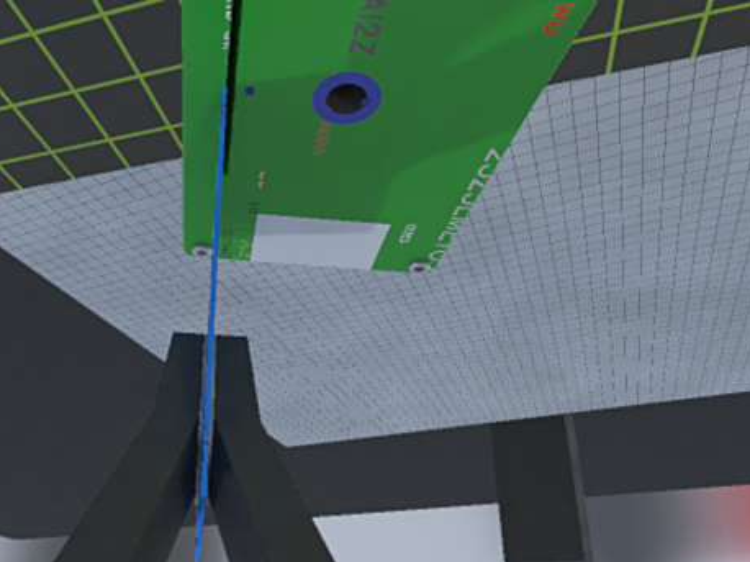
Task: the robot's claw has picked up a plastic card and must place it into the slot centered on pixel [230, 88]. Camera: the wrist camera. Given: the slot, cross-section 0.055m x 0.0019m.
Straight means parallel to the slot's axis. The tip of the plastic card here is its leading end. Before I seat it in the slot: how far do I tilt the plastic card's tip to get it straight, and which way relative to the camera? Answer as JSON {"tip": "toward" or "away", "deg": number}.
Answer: {"tip": "toward", "deg": 2}
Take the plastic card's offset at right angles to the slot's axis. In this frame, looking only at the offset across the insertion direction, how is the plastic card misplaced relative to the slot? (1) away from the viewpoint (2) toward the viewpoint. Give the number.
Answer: 1
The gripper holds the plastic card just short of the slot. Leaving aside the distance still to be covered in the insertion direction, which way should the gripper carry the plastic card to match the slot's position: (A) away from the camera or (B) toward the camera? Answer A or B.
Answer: B
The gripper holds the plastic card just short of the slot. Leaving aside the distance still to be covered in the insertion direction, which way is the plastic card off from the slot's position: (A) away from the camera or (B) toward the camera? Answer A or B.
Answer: A
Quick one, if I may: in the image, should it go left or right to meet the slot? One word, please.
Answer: right
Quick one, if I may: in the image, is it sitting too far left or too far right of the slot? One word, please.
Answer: left
